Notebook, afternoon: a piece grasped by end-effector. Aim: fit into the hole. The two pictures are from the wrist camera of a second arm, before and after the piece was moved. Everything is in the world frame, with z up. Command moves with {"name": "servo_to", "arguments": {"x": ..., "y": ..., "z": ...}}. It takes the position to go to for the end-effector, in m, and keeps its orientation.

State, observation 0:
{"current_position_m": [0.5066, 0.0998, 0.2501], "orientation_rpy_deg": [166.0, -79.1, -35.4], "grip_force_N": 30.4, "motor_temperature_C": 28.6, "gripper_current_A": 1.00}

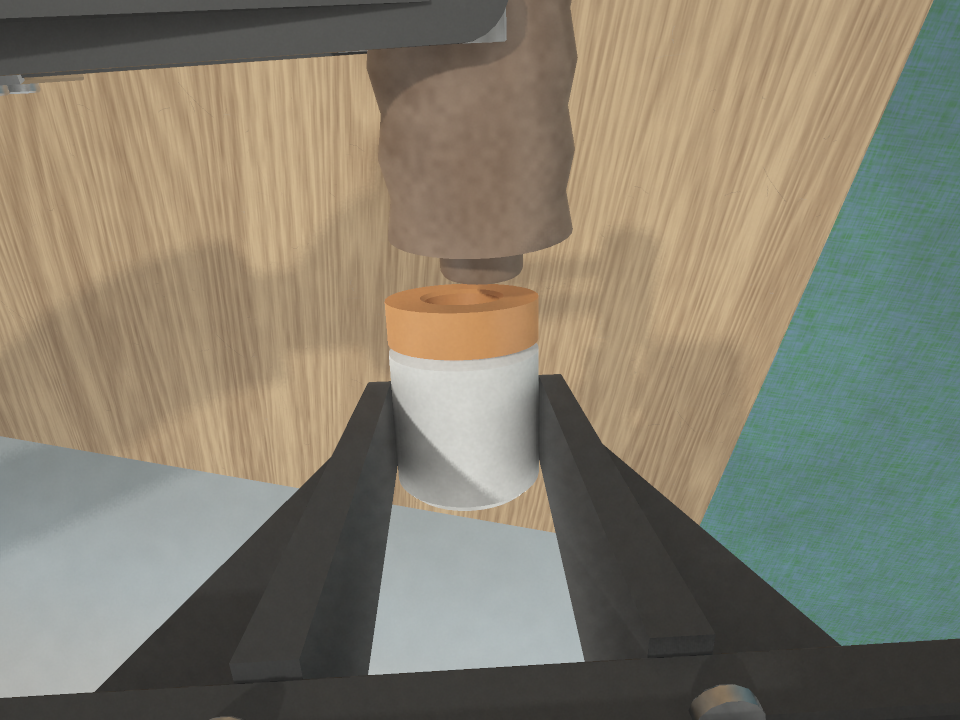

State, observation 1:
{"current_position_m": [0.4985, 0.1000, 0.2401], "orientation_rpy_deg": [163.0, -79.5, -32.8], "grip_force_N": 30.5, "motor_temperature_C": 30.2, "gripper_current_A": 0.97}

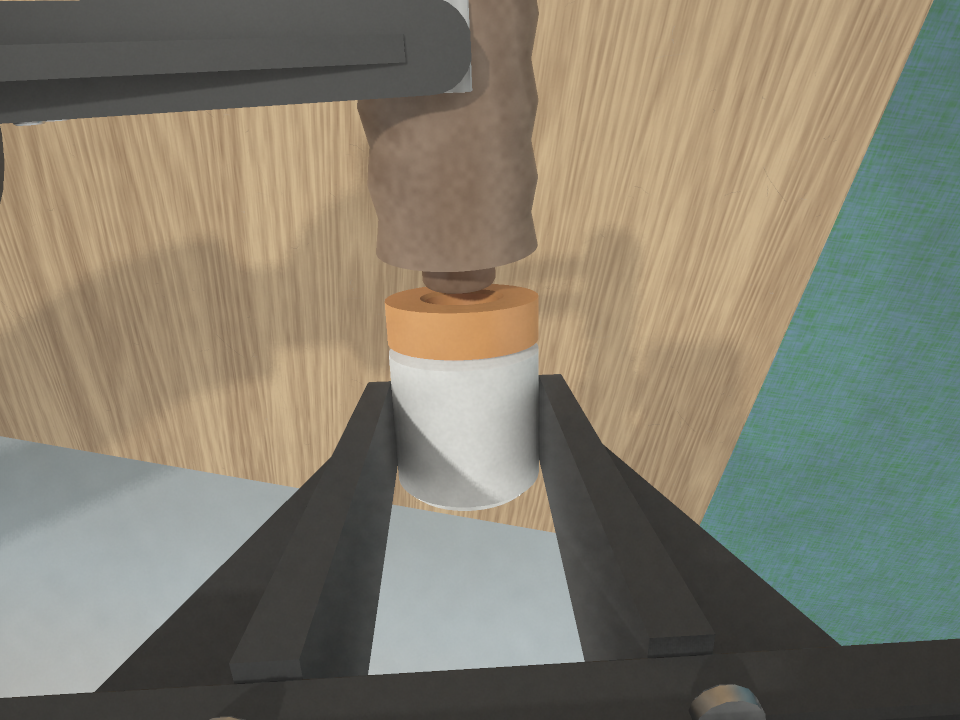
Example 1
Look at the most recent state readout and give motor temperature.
30.2 C
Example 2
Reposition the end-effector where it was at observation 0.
{"name": "servo_to", "arguments": {"x": 0.5066, "y": 0.0998, "z": 0.2501}}
